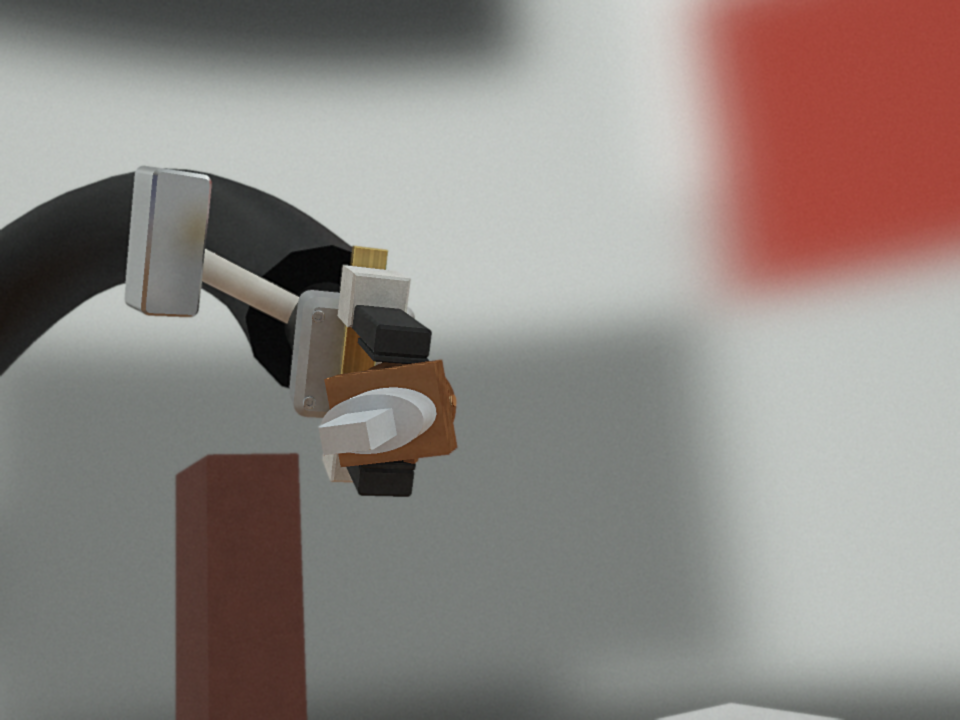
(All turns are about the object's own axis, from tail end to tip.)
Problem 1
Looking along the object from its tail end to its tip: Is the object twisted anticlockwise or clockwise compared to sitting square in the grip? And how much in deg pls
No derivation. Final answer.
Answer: Clockwise, 18°
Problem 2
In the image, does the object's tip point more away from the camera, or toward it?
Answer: Toward
